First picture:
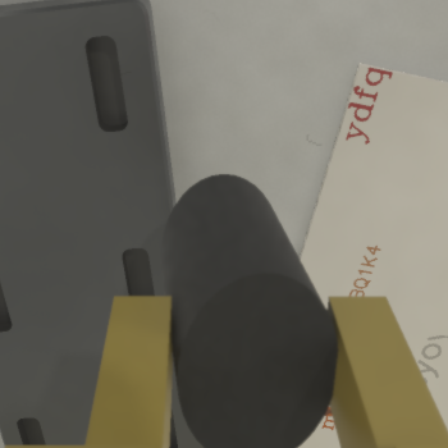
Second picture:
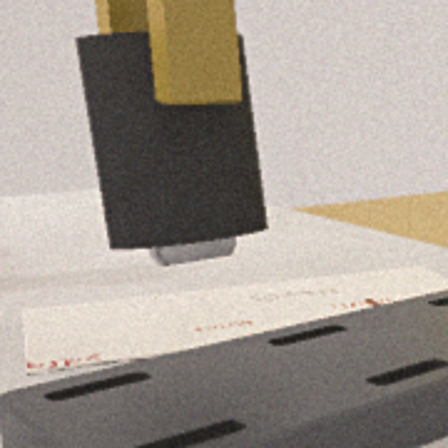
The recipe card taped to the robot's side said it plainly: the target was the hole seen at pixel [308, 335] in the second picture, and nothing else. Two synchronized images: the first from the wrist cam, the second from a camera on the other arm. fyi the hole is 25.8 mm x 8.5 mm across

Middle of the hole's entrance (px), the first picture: (139, 284)
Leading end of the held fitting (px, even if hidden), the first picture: (218, 247)
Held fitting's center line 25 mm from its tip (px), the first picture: (230, 287)
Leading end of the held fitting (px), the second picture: (195, 259)
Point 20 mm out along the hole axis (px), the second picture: (304, 271)
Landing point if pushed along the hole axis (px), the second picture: (201, 331)
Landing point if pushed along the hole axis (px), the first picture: (216, 216)
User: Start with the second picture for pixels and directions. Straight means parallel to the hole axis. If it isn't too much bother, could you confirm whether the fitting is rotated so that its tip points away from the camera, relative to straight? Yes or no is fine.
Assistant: No
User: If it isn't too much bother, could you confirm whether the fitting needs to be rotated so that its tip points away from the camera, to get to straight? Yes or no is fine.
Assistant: Yes
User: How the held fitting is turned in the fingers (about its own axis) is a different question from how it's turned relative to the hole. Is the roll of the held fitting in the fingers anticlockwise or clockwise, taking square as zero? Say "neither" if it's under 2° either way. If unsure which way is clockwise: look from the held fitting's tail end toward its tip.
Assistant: neither
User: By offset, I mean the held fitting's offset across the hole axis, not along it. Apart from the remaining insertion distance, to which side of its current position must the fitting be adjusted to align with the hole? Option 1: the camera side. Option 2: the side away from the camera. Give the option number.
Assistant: 1
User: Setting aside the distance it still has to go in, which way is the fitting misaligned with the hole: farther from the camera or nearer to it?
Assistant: Farther
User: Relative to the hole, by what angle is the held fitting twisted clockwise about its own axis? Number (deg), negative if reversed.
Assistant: 6
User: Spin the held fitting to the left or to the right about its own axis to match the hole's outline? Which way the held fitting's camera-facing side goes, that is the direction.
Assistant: Right
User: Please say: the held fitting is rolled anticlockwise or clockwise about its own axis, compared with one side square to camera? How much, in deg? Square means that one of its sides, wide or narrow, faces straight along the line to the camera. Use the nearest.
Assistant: Anticlockwise, 19°
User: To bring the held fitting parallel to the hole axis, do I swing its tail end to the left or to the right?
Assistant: Right
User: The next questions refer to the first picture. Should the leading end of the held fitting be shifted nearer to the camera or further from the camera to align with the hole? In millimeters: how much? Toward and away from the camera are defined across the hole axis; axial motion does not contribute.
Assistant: Further, 25 mm
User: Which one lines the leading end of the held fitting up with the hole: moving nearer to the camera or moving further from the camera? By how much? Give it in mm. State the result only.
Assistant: Further, 25 mm
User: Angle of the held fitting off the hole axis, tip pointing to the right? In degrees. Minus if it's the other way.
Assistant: -5
